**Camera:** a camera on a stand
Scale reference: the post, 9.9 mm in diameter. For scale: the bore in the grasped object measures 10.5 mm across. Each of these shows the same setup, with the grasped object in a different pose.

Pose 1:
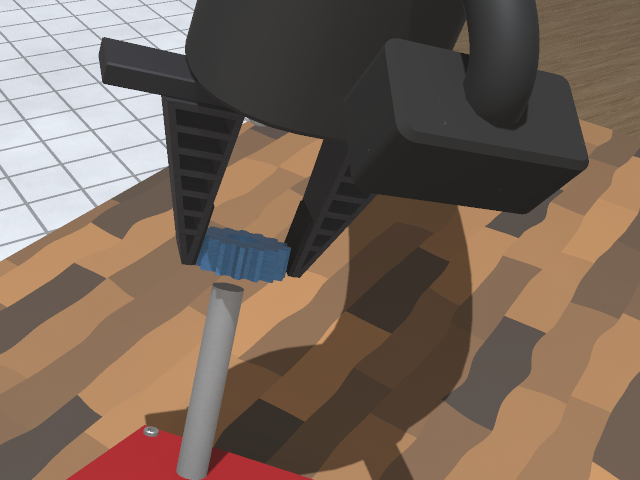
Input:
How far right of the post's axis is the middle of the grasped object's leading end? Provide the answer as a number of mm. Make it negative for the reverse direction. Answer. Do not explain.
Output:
2

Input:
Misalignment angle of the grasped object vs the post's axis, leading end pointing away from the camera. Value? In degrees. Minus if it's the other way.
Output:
0.0
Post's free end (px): [228, 287]
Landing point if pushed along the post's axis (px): [234, 284]

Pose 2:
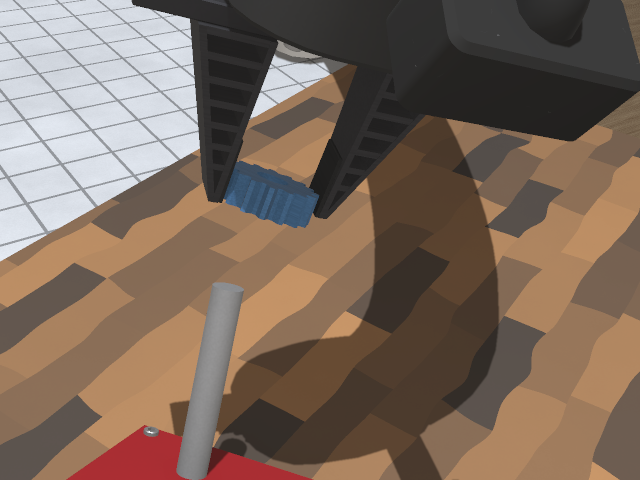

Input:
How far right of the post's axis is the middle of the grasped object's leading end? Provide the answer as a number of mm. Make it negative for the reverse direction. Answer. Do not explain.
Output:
5

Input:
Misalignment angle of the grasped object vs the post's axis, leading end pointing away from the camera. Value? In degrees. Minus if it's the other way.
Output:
4.1
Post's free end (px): [228, 287]
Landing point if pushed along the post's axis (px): [245, 289]

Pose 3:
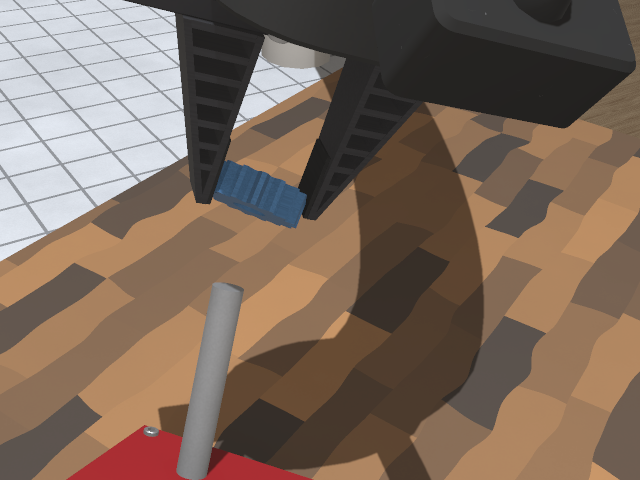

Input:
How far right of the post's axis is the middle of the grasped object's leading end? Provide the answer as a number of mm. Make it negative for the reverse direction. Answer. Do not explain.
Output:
2

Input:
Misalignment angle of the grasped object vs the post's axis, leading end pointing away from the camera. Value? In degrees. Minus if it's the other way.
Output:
-15.1
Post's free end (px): [228, 287]
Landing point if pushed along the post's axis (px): [232, 291]
